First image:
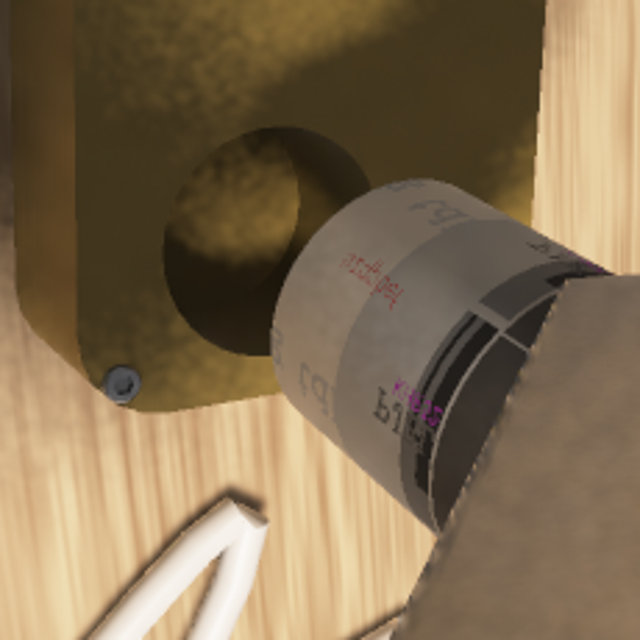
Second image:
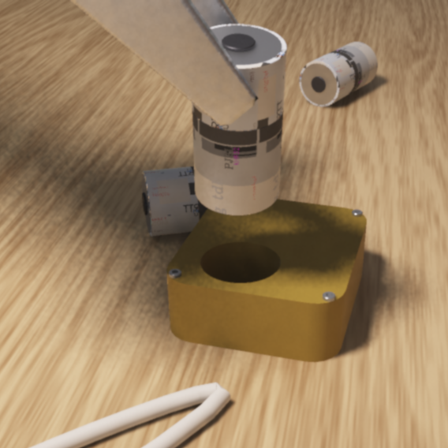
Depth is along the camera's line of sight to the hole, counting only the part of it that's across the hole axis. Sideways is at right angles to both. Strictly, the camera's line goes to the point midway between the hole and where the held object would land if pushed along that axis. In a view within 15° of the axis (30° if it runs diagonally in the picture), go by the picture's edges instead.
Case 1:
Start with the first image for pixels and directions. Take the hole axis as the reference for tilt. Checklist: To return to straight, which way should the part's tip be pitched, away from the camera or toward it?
The tip should be pitched 8° away from the camera.
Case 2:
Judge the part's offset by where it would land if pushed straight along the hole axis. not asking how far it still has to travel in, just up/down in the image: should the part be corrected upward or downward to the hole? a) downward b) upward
b
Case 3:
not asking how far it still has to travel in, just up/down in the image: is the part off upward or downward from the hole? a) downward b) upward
a
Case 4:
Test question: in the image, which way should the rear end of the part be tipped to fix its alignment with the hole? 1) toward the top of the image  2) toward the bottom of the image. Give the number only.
1
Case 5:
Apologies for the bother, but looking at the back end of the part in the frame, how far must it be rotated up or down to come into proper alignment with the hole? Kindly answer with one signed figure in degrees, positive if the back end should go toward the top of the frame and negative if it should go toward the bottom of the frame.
+7°
